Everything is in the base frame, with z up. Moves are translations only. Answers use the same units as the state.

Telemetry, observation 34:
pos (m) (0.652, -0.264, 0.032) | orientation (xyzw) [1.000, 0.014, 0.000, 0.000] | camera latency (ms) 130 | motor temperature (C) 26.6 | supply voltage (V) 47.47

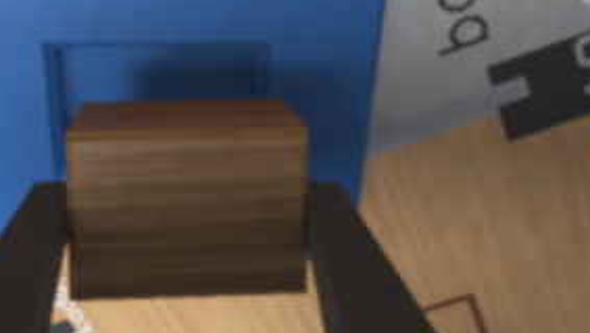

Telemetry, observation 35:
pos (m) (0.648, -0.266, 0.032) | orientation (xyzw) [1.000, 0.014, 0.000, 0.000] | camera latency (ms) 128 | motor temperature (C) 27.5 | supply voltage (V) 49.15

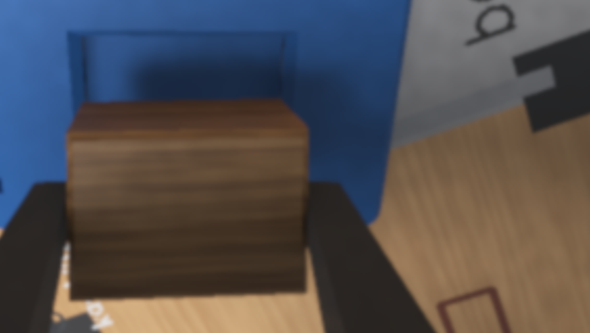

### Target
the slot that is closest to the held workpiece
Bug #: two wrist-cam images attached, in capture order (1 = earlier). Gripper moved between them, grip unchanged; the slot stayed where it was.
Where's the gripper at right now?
(0.648, -0.266, 0.032)
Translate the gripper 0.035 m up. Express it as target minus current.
(0.000, 0.000, 0.035)
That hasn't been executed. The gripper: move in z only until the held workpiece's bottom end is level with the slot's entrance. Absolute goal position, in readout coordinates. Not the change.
(0.648, -0.266, 0.020)
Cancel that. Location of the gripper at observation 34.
(0.652, -0.264, 0.032)
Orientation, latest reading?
[1.000, 0.014, 0.000, 0.000]
